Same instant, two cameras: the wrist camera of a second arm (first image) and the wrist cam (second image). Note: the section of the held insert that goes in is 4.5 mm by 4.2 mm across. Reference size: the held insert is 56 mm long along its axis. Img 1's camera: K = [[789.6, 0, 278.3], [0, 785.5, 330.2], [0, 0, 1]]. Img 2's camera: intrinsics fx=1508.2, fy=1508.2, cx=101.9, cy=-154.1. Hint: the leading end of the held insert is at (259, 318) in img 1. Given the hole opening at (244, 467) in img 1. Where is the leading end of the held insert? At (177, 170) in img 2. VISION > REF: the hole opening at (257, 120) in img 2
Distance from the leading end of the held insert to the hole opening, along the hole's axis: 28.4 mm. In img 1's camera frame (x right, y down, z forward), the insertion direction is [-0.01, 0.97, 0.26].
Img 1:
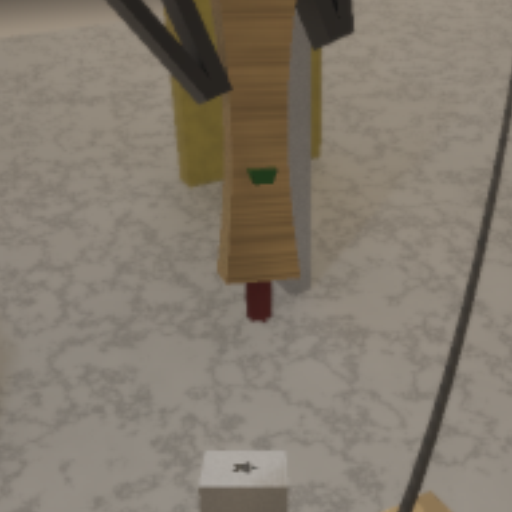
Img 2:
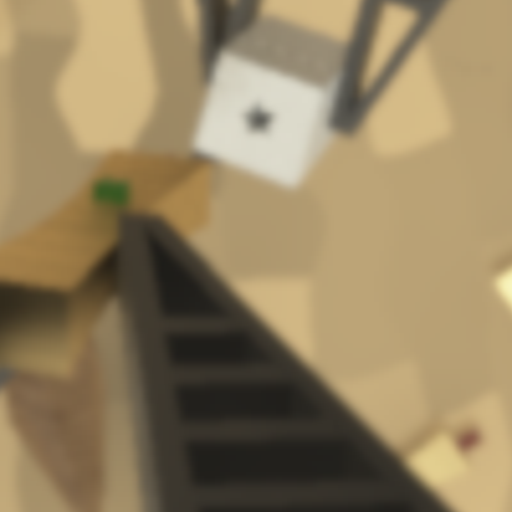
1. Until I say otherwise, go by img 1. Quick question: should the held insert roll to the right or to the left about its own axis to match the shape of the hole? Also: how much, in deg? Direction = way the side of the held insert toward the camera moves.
Unclear from this view: probably between 32 degrees left and 8 degrees right. A closer look or another angle would help.

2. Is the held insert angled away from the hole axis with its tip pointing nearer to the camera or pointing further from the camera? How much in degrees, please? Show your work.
If it were straight, the held insert would be seen about 76° from end-on
It's seen about 70° from end-on
Its tail end leans 76 - 70 = 6° nearer to the camera, so its tip points further from the camera
Answer: Further, 6 degrees

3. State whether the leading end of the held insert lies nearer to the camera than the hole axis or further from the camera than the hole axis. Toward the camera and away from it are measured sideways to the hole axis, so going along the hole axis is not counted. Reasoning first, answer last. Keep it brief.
Img 1: tip at (259, 318), hole at (244, 467)
Img 2: tip at (177, 170), hole at (257, 120)
Let g be the gap along the axis, d the offset away from img 1's camera, and s the offset to the right in img 1
s ≈ 2.5 mm
In img 1 it looks 25.1 mm out along the axis: 0.91 g + 0.42 d = 25.1
In img 2 it looks 11.3 mm out along the axis: 0.41 g + 0.83 d + 0.39 s = 11.3
Solving: g = 28.3 mm, d = -1.5 mm
Answer: Nearer

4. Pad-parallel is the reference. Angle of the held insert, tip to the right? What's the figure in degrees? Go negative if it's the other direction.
-22
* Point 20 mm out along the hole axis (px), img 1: (244, 362)
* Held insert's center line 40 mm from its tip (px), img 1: (253, 73)
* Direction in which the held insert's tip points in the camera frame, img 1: [0.01, 0.93, 0.36]
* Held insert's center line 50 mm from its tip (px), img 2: (26, 302)
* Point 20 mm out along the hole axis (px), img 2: (214, 167)
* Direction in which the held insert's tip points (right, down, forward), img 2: [0.33, -0.04, 0.94]
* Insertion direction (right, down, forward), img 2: [0.37, -0.14, 0.92]
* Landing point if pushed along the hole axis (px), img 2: (243, 103)
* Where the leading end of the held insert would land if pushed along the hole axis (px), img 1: (258, 471)
